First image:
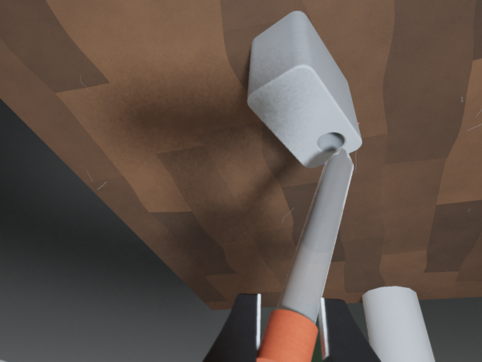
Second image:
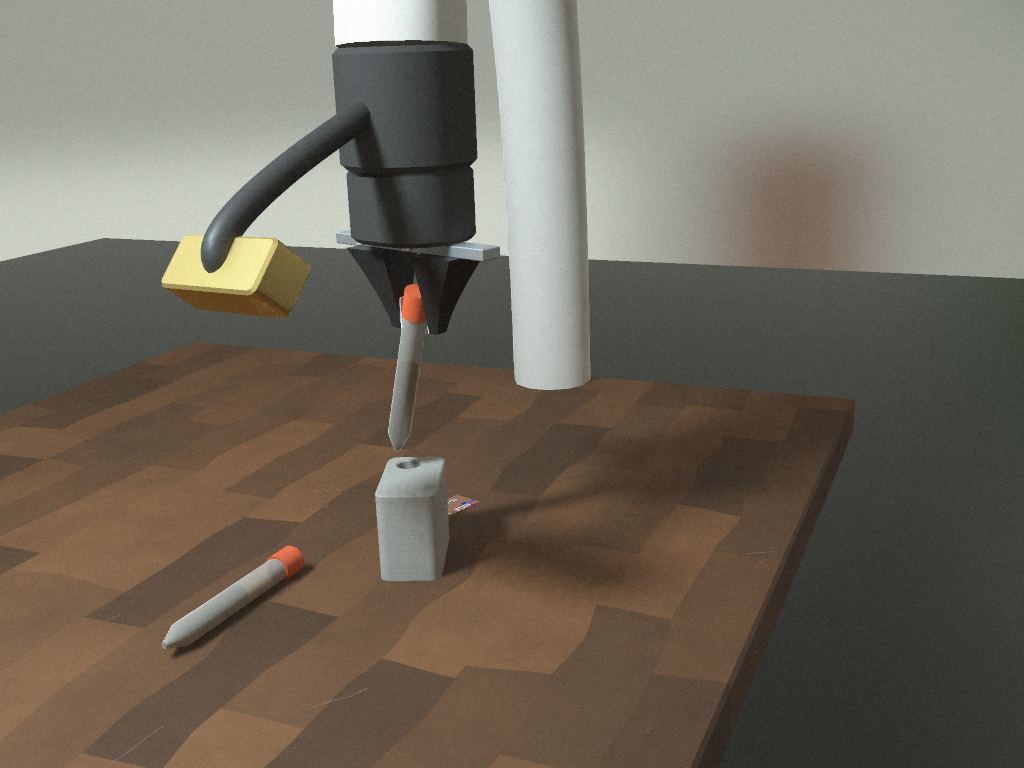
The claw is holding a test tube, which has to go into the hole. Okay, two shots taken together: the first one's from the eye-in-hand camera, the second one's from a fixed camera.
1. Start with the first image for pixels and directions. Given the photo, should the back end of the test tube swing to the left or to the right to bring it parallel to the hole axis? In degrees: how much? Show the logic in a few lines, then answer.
Tip at (343, 150)
50 mm back along its center line: (320, 228)
If it were straight, that would be at (360, 241)
The difference has a component of 37.0 px to the left
At about 2.65 px/mm, that's 37.0 / 2.65 = 14.0 mm
Its back end leans asin(14.0 / 50) = 16° that way, so its tip points to the right
=> right, 16°
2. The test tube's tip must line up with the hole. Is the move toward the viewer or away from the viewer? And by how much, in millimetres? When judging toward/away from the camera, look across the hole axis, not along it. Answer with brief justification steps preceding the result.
The first image: tip at (343, 150), hole at (331, 143)
The second image: tip at (396, 449), hole at (408, 464)
Let g be the gap along the axis, d the offset away from the first image's camera, and s the offset to the right in the first image
s ≈ 5.4 mm
In the first image it looks 4.4 mm out along the axis: 0.71 g + 0.71 d - 0.01 s = 4.4
In the second image it looks 8.8 mm out along the axis: 0.94 g + 0.31 d + 0.16 s = 8.8
Solving: g = 9.5 mm, d = -3.2 mm
=> away, 3.2 mm
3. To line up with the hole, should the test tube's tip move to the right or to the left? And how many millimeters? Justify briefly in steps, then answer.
Tip at (343, 150), hole at (331, 143)
Gap along the axis ≈ 9.5 mm
Pushed straight in, it lands at (341, 136)
Its miss has a component of 11.1 px to the right
Scale that way ≈ 2.06 px/mm
Offset = 11.1 / 2.06 = 5.4 mm
=> left, 5.4 mm
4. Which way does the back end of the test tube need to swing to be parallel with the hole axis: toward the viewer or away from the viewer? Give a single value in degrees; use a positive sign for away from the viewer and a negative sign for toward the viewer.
10
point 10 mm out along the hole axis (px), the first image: (333, 157)
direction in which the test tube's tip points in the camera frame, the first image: [0.37, -0.67, 0.65]
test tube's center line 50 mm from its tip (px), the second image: (407, 377)
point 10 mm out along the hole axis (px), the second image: (407, 448)
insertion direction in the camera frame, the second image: [0.03, 0.96, 0.29]
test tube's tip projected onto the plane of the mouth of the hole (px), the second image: (397, 465)
